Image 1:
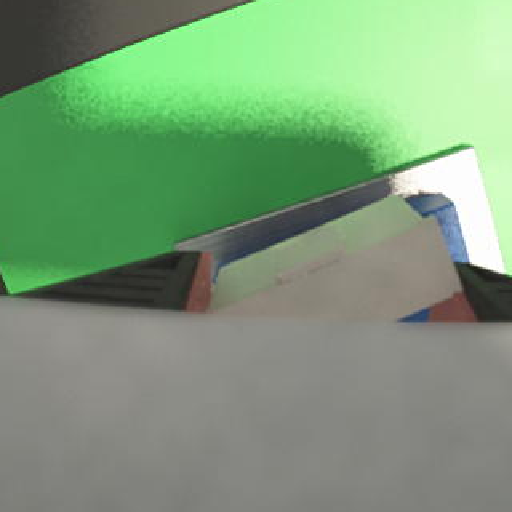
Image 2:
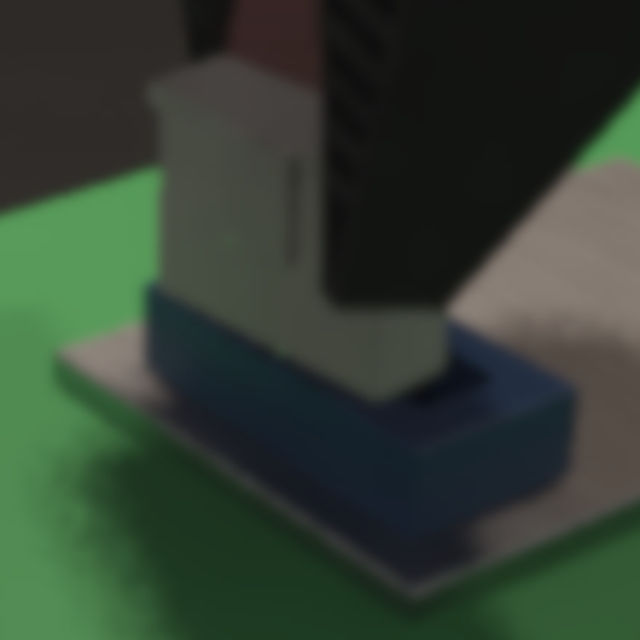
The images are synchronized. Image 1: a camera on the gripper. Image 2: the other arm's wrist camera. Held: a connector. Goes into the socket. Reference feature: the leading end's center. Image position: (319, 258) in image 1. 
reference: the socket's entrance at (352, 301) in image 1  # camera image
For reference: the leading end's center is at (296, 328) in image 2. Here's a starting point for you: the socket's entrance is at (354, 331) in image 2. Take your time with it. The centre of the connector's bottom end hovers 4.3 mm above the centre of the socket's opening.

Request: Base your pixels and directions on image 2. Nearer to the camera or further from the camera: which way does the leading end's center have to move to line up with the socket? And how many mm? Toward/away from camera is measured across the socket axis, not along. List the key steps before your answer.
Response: Image 2: leading end at (296, 328), socket at (354, 331)
Image 1: leading end at (319, 258), socket at (352, 301)
Let g be the gap along the axis, d the offset away from image 2's camera, and s the offset to the right in image 2
s ≈ -5.0 mm
In image 2 it looks -0.1 mm out along the axis: 0.88 g + 0.47 d + 0.01 s = -0.1
In image 1 it looks -2.6 mm across the axis (right is positive): 0.74 d - 0.67 s = -2.6
Solving: g = 4.2 mm, d = -8.0 mm
So: Further, 8.0 mm
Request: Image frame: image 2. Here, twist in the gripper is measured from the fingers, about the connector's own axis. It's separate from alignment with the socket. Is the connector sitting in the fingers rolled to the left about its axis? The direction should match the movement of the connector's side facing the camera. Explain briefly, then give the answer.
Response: Across its leading end, its midline runs from (188, 274) to (412, 387)
Square in the fingers, that would run from (247, 259) to (349, 404)
So it's rolled about 26° to the right
So: No
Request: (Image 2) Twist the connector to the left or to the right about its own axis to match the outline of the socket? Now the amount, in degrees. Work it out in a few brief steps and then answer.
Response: Across its leading end, its midline runs from (188, 274) to (412, 387)
Matched to the socket, that would run from (198, 270) to (402, 391)
So it's rolled about 5° to the right
So: Left, 5°
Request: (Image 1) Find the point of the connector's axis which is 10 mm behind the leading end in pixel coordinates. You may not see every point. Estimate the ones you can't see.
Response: (324, 280)
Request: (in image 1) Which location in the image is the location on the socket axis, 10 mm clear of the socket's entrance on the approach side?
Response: (360, 326)
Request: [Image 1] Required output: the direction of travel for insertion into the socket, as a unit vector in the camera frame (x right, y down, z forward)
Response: [0.05, -0.15, 0.99]
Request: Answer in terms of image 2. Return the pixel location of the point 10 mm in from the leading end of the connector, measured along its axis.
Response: (300, 224)
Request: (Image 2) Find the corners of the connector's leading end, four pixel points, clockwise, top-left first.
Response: (153, 289), (223, 260), (447, 370), (376, 404)
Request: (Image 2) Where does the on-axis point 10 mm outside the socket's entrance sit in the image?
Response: (360, 230)
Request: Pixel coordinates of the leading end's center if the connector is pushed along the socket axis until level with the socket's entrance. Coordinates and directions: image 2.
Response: (293, 371)
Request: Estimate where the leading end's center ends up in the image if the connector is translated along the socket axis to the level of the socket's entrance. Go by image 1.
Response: (317, 250)
